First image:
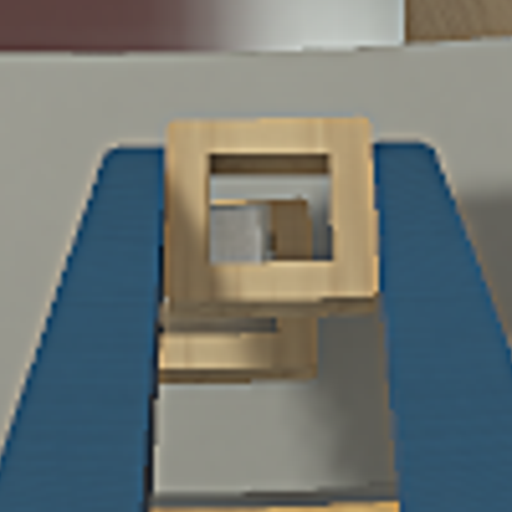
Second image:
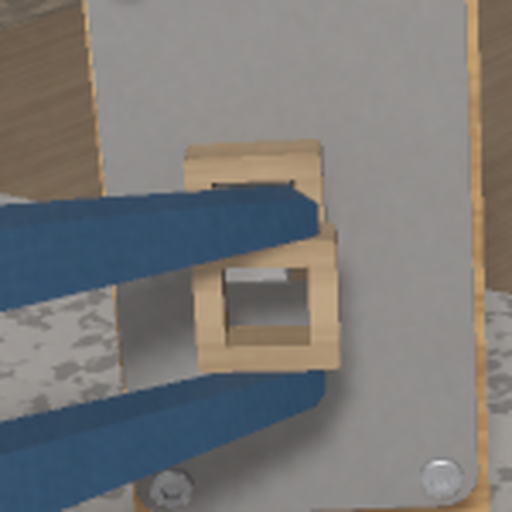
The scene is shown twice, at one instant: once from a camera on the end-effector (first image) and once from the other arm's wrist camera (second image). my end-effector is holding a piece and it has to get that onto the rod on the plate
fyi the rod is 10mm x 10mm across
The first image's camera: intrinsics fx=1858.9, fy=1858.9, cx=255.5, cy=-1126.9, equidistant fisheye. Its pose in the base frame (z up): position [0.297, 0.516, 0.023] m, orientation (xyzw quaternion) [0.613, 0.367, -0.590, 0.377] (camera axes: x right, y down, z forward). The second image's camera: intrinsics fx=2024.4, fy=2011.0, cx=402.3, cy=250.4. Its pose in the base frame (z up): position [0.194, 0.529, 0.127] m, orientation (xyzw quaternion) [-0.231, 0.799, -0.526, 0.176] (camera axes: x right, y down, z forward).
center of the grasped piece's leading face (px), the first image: (270, 229)
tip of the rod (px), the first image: (213, 249)
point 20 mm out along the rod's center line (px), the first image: (204, 176)
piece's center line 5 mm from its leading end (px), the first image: (270, 211)
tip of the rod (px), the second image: (251, 251)
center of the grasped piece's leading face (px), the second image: (268, 287)
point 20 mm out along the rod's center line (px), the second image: (242, 314)
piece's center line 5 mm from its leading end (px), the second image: (266, 303)
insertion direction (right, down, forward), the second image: [-0.02, -0.38, 0.92]
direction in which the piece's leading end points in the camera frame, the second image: [-0.01, -0.39, 0.92]
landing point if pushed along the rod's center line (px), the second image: (268, 287)
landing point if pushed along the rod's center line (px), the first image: (270, 229)
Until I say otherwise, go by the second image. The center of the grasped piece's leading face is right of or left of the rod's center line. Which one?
right
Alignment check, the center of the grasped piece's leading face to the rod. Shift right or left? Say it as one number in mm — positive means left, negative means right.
2.8
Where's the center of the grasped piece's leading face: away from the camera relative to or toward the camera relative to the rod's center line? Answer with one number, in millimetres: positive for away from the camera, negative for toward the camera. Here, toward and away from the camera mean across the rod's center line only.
4.7
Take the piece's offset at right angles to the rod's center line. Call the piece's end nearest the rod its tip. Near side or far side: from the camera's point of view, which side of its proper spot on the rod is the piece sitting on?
Far side
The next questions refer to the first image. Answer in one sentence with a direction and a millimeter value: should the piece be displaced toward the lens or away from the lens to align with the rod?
It should be displaced 1.7 mm toward the lens.
